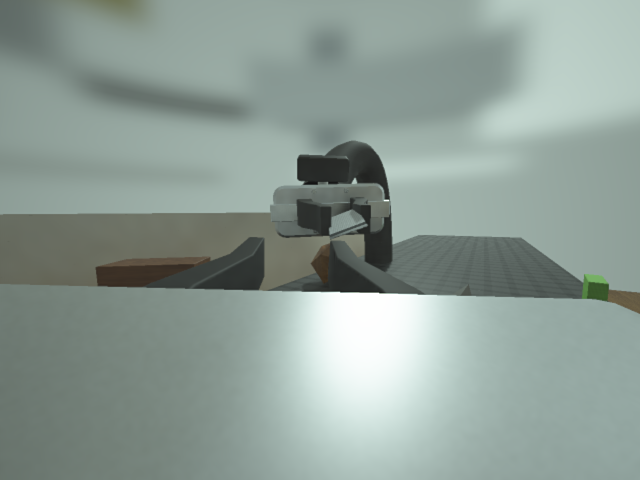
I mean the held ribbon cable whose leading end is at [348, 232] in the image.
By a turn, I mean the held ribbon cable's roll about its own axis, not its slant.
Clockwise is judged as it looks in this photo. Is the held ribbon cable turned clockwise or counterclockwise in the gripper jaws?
Counterclockwise
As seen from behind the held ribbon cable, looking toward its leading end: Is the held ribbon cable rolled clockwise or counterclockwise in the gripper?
Clockwise
